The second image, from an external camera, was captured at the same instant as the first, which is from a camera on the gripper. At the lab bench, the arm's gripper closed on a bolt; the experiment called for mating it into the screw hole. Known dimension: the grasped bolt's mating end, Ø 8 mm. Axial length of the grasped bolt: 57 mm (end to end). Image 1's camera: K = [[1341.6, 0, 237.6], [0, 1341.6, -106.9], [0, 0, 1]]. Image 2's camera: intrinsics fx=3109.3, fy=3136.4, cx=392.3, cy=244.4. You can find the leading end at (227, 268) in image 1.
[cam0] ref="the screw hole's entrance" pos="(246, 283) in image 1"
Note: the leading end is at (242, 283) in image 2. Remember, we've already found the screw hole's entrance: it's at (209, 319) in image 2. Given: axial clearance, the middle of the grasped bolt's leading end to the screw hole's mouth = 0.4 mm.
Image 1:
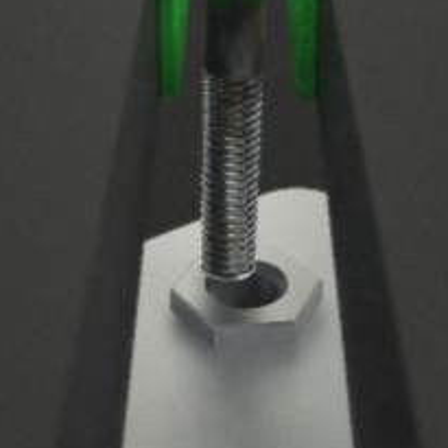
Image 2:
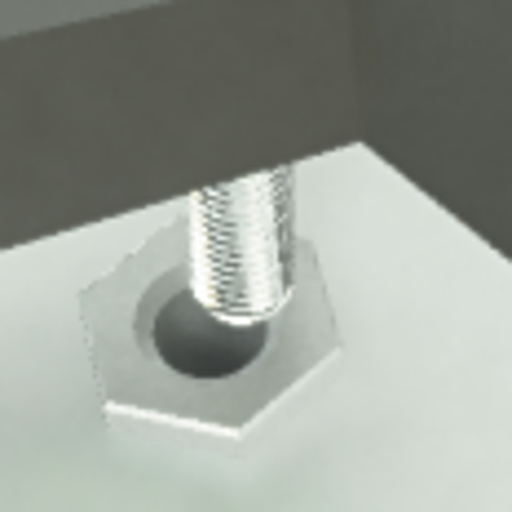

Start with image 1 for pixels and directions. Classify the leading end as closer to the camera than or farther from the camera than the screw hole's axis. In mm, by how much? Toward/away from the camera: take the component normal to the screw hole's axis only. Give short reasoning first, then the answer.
Image 1: leading end at (227, 268), screw hole at (246, 283)
Image 2: leading end at (242, 283), screw hole at (209, 319)
Let g be the gap along the axis, d the offset away from image 1's camera, and s the offset to the right in image 1
s ≈ -2.6 mm
In image 1 it looks 2.0 mm out along the axis: 0.82 g + 0.57 d = 2.0
In image 2 it looks 3.0 mm across the axis (right is positive): 1.0 d - 0.05 s = 3.0
Solving: g = 0.4 mm, d = 2.9 mm
Final answer: 2.9 mm farther
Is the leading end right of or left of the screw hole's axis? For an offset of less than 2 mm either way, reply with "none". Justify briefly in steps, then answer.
Leading end at (227, 268), screw hole at (246, 283)
Gap along the axis ≈ 0.4 mm
Pushed straight in, it lands at (227, 270)
Its miss has a component of 18.8 px left
Scale that way ≈ 7.26 px/mm
Offset = 18.8 / 7.26 = 2.6 mm
Final answer: left
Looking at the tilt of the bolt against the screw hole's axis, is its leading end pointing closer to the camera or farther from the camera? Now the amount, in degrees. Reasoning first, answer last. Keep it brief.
If it were straight, the bolt would be seen about 56° from end-on
It's seen about 60° from end-on
Its rear end leans 60 - 56 = 4° farther from the camera, so its leading end points closer to the camera
Final answer: 4° closer
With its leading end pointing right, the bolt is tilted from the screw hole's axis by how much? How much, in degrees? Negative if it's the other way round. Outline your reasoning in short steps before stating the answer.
Leading end at (227, 268)
30 mm back along its center line: (233, 65)
If it were straight, that would be at (227, 72)
The difference has a component of 6.4 px right
At about 7.55 px/mm, that's 6.4 / 7.55 = 0.8 mm
Its rear end leans asin(0.8 / 30) = 2° that way, so its leading end points left
Final answer: -2
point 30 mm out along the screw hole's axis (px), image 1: (247, 85)
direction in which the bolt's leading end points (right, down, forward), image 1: [-0.03, 0.97, 0.25]
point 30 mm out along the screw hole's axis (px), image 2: (163, 67)
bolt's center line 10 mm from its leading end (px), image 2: (240, 205)
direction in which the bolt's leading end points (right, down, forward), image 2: [-0.02, 0.57, 0.82]
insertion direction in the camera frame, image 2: [0.06, 0.58, 0.81]
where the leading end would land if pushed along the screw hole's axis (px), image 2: (243, 286)
